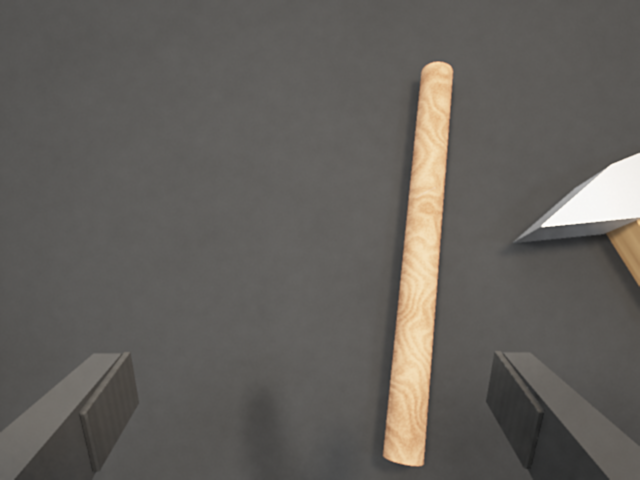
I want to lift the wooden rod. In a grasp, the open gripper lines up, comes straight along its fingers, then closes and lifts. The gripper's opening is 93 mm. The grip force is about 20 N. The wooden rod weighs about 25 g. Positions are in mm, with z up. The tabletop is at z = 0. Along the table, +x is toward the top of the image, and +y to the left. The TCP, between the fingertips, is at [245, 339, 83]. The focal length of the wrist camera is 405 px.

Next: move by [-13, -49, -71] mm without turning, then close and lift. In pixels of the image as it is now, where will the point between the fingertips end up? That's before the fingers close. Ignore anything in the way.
[430, 400]

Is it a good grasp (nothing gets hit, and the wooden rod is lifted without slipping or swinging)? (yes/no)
yes
